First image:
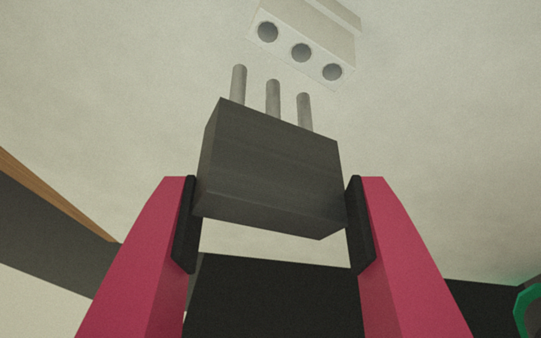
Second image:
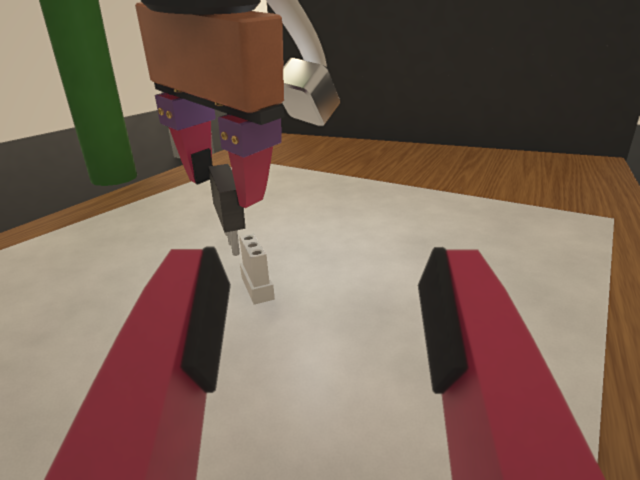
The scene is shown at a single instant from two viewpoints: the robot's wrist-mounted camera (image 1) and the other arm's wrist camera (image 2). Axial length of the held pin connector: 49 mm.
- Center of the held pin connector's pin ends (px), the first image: [273, 84]
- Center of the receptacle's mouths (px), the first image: [301, 54]
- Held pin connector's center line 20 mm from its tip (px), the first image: [272, 129]
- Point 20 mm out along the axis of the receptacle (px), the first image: [294, 94]
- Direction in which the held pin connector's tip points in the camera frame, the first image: [0.01, -0.83, 0.55]
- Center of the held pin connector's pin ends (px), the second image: [232, 243]
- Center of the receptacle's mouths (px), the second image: [252, 244]
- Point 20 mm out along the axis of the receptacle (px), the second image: [248, 217]
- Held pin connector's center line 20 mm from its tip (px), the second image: [229, 218]
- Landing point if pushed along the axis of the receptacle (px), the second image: [232, 246]
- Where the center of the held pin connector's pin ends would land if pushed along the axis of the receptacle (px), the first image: [274, 80]

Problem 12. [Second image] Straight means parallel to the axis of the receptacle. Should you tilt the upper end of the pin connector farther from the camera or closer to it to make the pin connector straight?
farther

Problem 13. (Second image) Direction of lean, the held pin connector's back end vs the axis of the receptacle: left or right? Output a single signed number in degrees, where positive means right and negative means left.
1

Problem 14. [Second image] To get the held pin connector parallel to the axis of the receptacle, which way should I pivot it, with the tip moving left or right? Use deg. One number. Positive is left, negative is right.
-1

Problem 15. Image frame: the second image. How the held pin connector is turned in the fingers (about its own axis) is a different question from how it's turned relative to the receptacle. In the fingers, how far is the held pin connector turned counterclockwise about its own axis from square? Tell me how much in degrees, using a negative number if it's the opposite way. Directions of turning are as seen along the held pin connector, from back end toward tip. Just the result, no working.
-28

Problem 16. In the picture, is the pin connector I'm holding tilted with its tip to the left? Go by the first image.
Yes

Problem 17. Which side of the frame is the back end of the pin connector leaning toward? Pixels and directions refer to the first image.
Right
